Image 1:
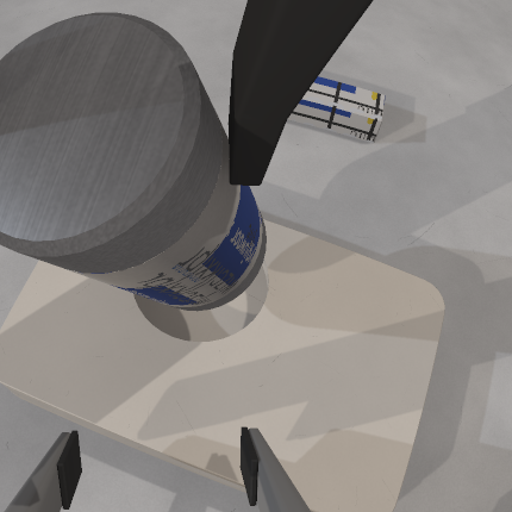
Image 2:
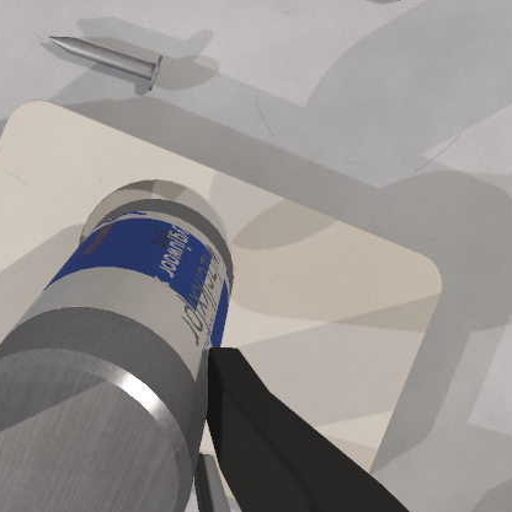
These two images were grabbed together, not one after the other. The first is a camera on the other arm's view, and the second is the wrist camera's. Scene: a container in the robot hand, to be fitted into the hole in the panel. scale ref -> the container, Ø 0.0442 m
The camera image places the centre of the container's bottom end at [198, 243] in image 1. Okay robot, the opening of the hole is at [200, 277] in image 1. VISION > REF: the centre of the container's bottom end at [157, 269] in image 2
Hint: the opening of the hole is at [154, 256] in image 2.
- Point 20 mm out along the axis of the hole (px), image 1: [200, 250]
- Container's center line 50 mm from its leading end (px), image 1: [148, 196]
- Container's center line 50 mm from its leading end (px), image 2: [119, 350]
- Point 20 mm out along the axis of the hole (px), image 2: [158, 258]
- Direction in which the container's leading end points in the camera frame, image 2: [0.22, -0.31, 0.93]
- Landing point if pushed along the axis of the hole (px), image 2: [153, 264]
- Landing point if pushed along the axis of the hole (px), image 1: [199, 284]
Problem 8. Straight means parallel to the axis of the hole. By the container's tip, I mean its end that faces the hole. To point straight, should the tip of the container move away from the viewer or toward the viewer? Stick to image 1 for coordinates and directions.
toward
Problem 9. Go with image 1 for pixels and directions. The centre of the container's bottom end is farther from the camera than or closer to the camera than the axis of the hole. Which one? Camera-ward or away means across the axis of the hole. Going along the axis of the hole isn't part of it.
Closer
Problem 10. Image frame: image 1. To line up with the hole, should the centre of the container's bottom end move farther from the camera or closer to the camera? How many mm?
Farther, 2.7 mm
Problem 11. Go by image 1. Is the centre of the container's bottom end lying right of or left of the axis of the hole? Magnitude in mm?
Left, 0.6 mm
